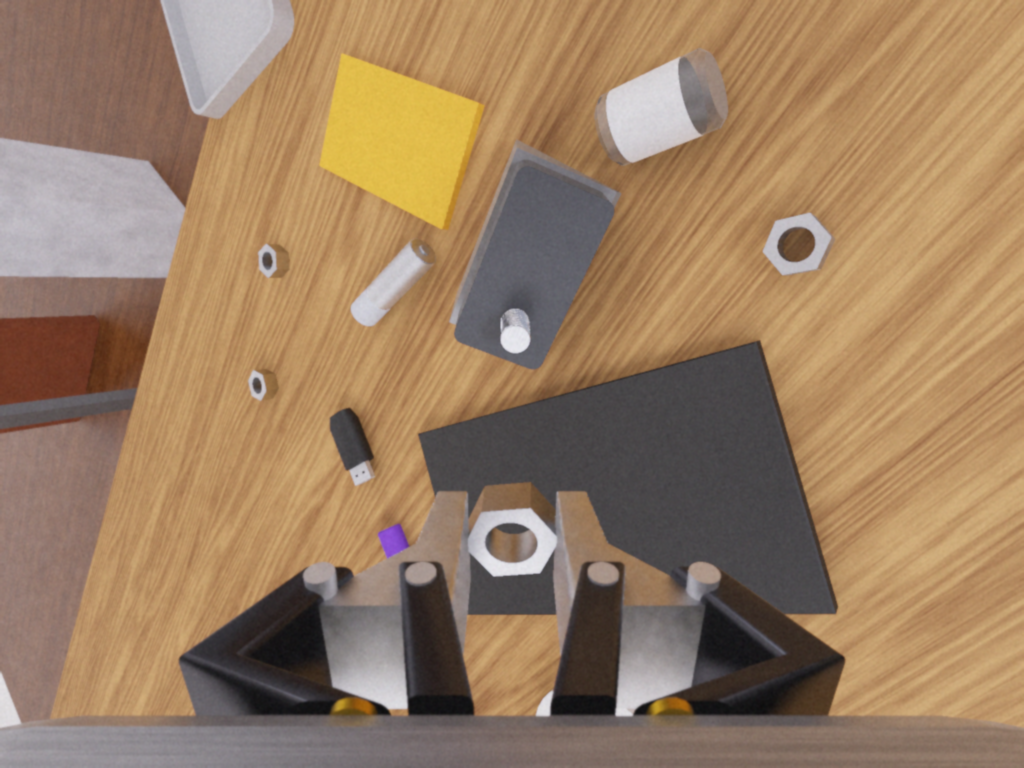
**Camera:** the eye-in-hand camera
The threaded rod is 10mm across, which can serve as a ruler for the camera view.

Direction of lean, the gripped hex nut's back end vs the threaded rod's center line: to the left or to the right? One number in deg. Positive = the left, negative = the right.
+3
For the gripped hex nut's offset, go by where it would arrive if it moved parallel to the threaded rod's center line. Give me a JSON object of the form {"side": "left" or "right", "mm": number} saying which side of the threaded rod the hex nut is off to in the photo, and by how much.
{"side": "left", "mm": 1.0}
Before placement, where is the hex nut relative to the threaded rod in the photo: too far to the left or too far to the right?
It's too far to the left.
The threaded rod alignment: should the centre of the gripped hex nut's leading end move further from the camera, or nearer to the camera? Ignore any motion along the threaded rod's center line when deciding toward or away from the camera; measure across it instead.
nearer
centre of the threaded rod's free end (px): [515, 339]
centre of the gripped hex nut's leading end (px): [513, 514]
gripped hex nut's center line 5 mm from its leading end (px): [512, 531]
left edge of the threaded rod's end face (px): [500, 339]
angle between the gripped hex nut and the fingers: 4°
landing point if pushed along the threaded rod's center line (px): [512, 354]
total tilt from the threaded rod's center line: 3°
